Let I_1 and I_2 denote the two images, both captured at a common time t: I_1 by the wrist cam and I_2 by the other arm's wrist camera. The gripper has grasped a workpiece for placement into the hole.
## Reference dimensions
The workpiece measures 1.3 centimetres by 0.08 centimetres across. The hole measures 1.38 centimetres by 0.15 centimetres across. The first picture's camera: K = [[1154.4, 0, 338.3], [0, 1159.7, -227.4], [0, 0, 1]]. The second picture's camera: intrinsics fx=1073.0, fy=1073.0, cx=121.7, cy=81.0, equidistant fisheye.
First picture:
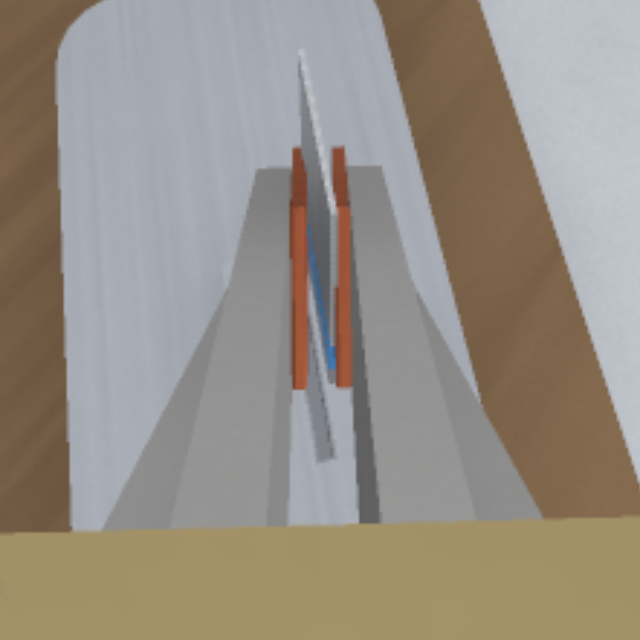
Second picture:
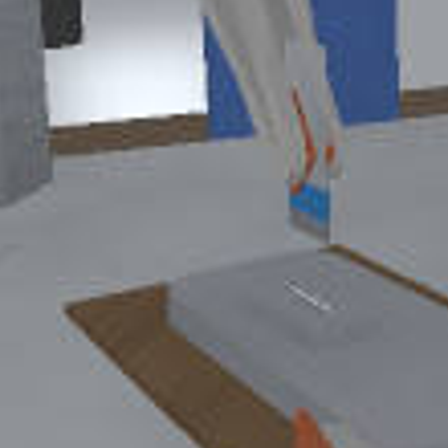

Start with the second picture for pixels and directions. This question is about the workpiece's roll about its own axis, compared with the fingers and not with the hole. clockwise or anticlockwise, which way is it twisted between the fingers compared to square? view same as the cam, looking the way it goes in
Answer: anticlockwise
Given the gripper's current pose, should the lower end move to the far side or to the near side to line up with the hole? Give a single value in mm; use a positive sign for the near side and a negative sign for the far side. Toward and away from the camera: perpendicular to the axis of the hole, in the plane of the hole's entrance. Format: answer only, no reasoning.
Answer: -2.2
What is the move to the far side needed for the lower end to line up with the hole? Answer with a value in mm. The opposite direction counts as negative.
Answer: 2.2
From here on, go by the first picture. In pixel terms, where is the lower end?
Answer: (319, 310)
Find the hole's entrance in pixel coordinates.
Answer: (313, 383)
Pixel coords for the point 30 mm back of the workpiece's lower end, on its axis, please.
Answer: (317, 166)
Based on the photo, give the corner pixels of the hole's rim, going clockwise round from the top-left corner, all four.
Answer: (294, 316), (308, 313), (333, 456), (318, 459)
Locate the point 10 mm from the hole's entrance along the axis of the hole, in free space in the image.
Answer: (312, 350)
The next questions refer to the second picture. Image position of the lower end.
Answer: (309, 233)
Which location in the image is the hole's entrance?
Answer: (309, 301)
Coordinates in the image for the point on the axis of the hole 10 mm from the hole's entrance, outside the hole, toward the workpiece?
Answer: (309, 253)
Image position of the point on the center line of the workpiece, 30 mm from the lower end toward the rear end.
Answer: (305, 76)
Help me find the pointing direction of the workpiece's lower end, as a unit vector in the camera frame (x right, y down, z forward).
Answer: [0.06, 0.98, 0.18]
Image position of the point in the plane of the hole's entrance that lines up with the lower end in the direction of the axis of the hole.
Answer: (310, 305)
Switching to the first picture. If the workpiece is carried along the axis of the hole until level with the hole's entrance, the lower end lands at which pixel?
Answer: (320, 361)
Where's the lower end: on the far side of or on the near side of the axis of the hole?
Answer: Far side
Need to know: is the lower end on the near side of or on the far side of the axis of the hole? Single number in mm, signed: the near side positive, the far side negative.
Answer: -2.1
